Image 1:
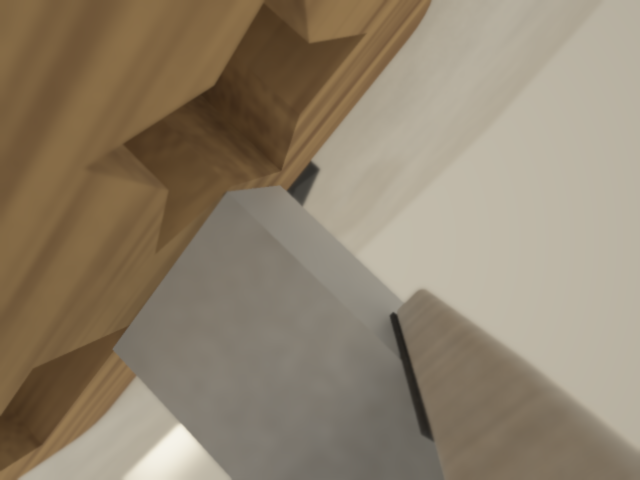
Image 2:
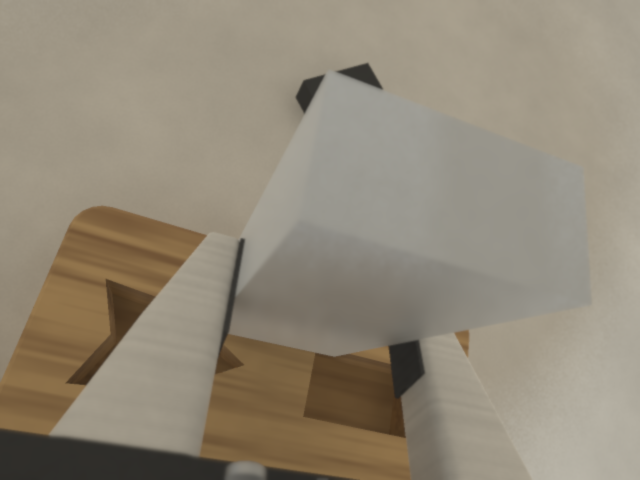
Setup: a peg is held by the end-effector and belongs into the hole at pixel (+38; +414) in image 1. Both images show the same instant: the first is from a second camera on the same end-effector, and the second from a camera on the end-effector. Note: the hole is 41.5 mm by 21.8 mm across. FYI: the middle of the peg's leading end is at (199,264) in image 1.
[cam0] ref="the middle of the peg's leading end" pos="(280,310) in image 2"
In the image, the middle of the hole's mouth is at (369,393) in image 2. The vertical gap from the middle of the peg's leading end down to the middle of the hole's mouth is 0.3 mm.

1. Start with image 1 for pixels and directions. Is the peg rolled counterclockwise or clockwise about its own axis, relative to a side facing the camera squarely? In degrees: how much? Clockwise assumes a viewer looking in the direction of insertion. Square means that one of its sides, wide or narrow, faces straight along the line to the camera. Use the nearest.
33 degrees counterclockwise
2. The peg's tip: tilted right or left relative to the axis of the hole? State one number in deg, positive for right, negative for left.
0
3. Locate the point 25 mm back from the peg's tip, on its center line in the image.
(287,354)
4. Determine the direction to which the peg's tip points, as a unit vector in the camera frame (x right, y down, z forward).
[-0.72, -0.68, 0.13]
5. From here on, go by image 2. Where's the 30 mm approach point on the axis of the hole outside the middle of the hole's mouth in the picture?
(417,394)
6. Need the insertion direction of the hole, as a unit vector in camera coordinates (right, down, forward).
[-0.33, 0.30, 0.90]
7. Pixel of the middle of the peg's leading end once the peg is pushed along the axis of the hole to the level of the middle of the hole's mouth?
(280,310)
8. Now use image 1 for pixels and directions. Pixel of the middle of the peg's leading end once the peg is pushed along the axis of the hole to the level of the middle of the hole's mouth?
(198,263)
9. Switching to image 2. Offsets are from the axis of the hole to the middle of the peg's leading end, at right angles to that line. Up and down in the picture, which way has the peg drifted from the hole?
Up
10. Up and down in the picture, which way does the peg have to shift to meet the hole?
Down
